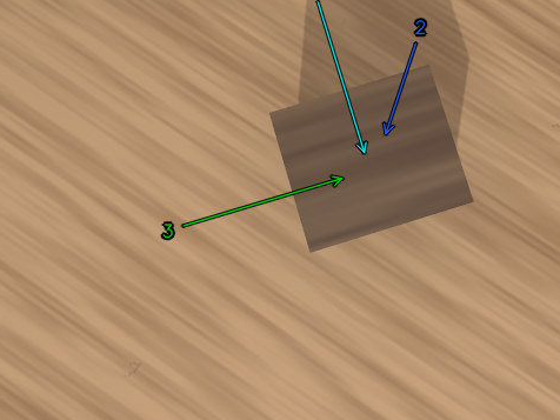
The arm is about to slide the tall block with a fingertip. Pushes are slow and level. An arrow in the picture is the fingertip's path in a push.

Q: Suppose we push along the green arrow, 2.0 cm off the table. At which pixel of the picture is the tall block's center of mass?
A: (370, 166)

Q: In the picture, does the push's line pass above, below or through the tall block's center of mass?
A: Through it

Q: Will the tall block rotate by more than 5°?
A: No.
